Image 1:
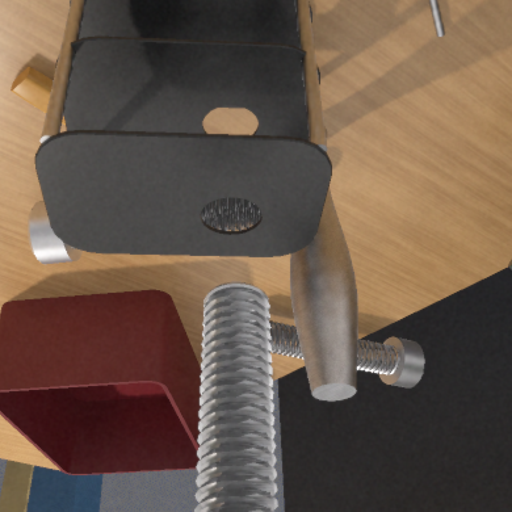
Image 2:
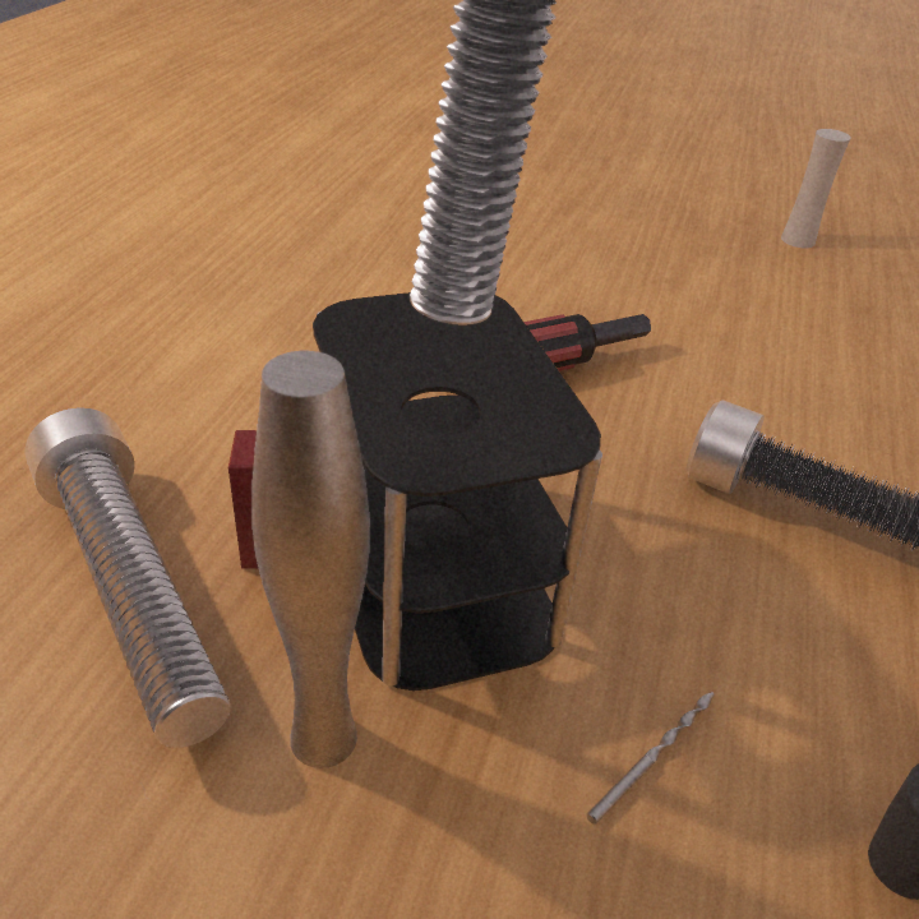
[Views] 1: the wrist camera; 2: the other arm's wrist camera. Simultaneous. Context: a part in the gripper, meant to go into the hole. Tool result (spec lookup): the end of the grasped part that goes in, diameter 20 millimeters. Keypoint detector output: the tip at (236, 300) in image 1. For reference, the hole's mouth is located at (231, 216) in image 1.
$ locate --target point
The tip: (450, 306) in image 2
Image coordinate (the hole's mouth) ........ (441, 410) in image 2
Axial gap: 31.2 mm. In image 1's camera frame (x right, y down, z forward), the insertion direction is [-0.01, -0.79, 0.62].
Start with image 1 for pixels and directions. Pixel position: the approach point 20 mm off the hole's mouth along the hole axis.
(231, 268)
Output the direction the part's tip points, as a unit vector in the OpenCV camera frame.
[0.00, -0.71, 0.71]
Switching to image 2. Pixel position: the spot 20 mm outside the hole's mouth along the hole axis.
(445, 344)
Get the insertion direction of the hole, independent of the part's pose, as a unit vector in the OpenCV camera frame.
[-0.07, 0.76, 0.64]
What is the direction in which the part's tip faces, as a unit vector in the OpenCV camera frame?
[-0.17, 0.79, 0.59]
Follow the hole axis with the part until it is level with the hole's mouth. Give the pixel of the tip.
(443, 413)
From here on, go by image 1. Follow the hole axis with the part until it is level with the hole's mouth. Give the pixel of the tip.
(235, 216)
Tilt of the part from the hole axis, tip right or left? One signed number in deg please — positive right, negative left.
1
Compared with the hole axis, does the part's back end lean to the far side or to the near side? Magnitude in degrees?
7 degrees to the near side
